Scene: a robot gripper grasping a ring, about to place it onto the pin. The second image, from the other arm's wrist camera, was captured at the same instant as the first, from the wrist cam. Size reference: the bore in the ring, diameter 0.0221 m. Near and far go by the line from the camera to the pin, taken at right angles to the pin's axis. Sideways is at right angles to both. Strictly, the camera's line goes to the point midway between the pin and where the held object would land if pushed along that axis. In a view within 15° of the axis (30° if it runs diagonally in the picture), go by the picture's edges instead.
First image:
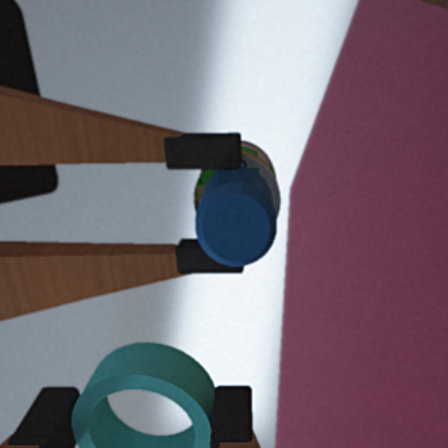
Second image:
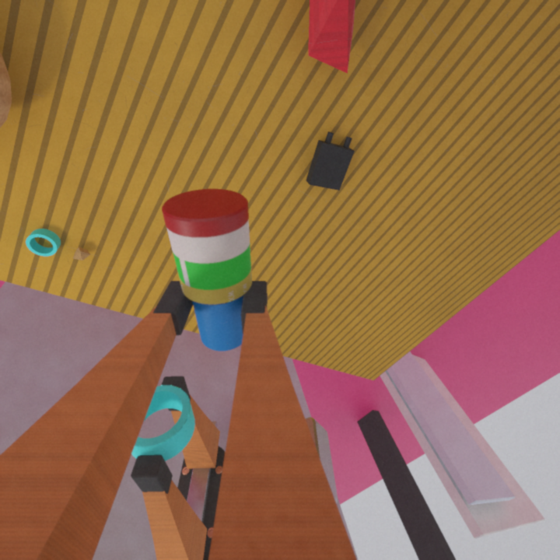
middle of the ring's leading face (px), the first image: (155, 397)
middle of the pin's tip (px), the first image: (236, 228)
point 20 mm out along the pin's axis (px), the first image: (234, 254)
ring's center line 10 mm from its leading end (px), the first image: (145, 423)
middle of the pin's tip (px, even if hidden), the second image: (225, 335)
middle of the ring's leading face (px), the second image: (156, 413)
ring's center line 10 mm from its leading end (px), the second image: (161, 425)
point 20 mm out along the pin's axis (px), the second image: (230, 365)
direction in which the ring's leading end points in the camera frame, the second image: [0.00, -0.83, -0.56]
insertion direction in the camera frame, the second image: [0.00, -0.80, -0.60]
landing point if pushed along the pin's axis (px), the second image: (137, 373)
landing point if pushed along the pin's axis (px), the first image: (170, 341)
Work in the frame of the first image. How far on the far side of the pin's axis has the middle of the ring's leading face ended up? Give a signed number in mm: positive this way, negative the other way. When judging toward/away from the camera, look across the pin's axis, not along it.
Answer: 34.3
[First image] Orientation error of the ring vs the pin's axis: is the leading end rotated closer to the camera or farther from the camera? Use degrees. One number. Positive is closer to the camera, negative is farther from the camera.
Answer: 1.0
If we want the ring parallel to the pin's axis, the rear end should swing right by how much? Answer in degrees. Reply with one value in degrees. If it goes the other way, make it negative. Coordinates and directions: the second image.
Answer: 1.4
